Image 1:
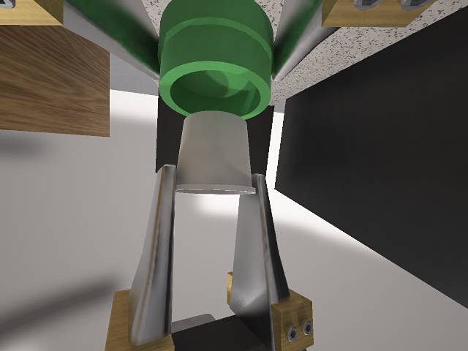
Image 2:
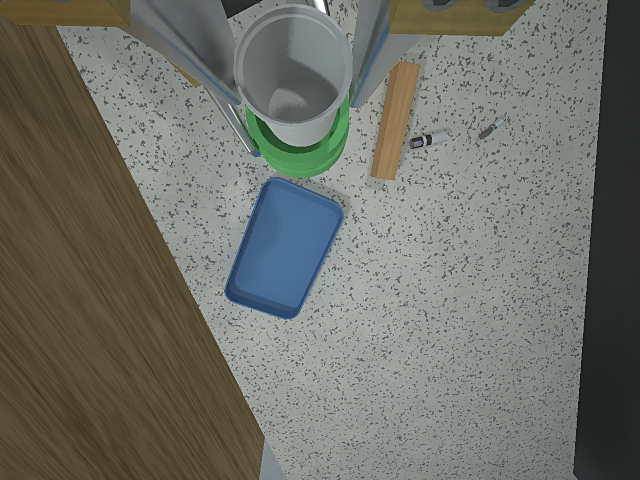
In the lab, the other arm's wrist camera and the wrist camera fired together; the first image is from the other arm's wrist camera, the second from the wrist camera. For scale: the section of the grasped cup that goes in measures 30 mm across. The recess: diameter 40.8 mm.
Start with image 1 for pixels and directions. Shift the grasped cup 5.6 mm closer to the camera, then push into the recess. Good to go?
Yes. It's already straight, so go ahead.
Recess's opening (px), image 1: (216,100)
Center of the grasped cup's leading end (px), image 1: (215,125)
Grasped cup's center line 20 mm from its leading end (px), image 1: (214,166)
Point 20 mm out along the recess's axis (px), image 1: (214,142)
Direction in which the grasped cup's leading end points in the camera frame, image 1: [0.02, -0.99, 0.14]
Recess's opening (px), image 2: (297,110)
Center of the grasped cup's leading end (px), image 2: (300,112)
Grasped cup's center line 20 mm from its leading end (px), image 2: (296,87)
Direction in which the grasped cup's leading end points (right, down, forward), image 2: [0.00, -0.03, 1.00]
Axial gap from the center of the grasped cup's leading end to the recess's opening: 9.8 mm
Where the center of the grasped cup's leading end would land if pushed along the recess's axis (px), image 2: (302,121)
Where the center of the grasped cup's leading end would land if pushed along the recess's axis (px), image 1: (216,106)
